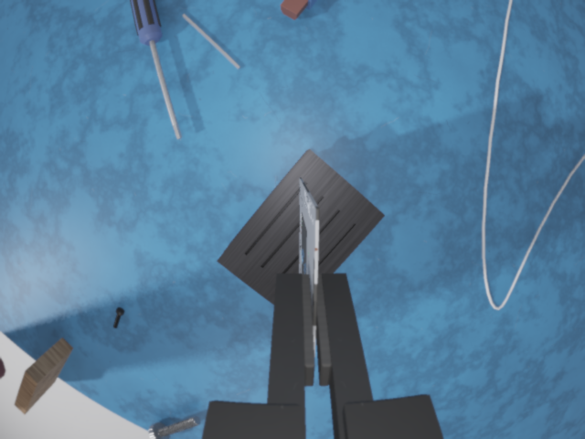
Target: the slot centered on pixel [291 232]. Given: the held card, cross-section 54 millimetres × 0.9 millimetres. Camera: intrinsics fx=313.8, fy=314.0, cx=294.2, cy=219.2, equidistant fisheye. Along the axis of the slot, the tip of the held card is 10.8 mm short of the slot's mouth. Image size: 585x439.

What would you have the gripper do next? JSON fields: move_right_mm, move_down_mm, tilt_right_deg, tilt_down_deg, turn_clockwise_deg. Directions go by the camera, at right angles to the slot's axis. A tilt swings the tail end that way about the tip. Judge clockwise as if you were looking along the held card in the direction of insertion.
{"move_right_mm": -4.7, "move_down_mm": 5.1, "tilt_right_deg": -2, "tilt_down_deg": -2, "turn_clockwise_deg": 40}
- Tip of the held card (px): [300, 228]
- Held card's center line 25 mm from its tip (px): [302, 241]
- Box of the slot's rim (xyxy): [261, 196, 323, 267]
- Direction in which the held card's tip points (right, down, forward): [-0.03, -0.22, 0.97]
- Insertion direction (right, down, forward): [0.00, -0.20, 0.98]
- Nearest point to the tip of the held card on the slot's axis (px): [291, 237]
